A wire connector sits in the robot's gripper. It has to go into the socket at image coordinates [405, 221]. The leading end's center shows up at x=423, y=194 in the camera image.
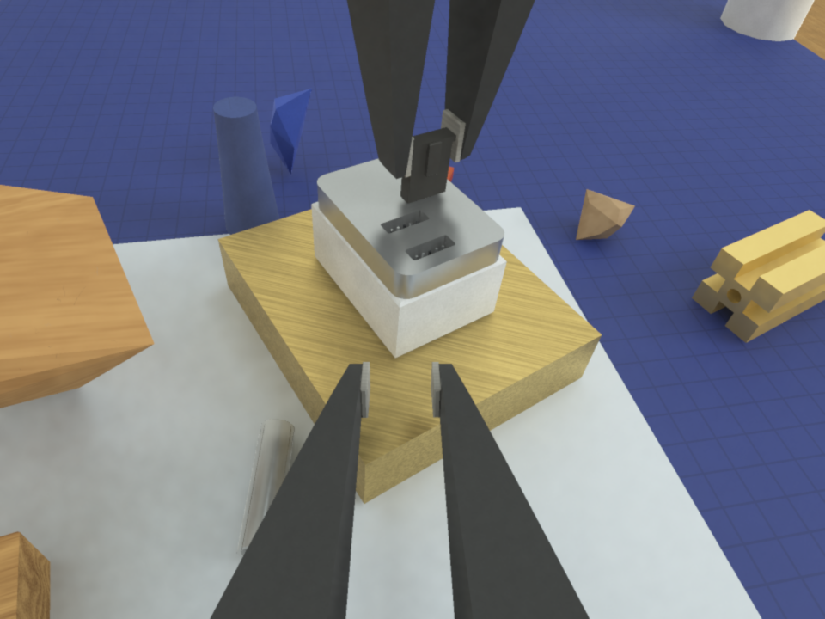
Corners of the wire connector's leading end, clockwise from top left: x=399, y=196, x=437, y=184, x=445, y=192, x=407, y=204
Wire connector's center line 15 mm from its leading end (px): x=427, y=155
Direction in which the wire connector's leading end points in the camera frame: [-0.08, 0.68, 0.73]
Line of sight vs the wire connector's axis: 54°
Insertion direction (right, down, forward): [-0.08, 0.68, 0.73]
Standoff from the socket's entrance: 1.4 mm
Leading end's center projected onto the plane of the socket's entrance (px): x=422, y=197
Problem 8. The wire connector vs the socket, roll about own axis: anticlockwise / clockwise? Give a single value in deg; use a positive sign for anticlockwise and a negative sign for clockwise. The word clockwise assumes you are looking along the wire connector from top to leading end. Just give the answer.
-1
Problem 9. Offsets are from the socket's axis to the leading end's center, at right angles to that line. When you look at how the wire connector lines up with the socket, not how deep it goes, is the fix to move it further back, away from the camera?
No
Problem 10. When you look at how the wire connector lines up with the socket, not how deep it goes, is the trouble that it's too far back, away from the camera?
Yes
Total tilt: 0°
